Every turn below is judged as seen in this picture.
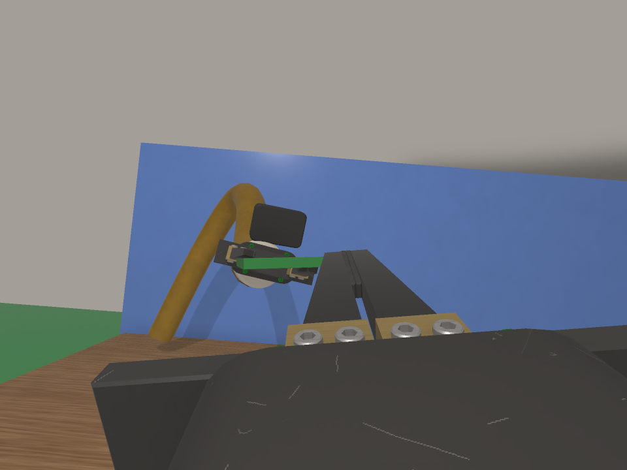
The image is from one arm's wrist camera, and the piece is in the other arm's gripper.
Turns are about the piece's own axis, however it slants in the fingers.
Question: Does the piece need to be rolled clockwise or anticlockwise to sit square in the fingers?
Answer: clockwise
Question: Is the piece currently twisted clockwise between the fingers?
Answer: no
